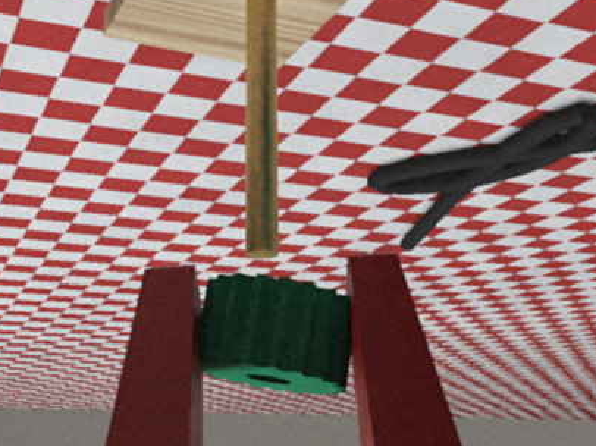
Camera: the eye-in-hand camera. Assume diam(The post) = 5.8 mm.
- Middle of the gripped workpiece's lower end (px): [282, 294]
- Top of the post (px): [262, 254]
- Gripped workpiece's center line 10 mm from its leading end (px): [269, 370]
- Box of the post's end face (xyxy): [244, 250, 279, 259]
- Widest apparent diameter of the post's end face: 34 px
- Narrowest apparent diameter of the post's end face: 9 px
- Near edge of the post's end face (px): [261, 250]
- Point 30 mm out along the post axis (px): [262, 440]
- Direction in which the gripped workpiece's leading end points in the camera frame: [0.15, -0.90, 0.40]
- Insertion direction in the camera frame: [-0.02, -0.92, 0.39]
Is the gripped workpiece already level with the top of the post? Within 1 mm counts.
No
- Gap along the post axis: 14 mm
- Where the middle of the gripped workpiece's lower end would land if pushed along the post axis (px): [281, 196]
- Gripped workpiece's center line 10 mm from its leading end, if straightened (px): [283, 371]
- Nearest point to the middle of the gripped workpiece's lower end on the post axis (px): [262, 336]
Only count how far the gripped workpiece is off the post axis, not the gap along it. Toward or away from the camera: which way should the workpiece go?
Away from the camera
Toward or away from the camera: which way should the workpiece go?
Away from the camera
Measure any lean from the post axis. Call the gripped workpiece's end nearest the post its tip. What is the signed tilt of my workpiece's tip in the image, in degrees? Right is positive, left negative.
10.0°
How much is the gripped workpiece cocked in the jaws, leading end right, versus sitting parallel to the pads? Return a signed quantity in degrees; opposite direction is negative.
12.7
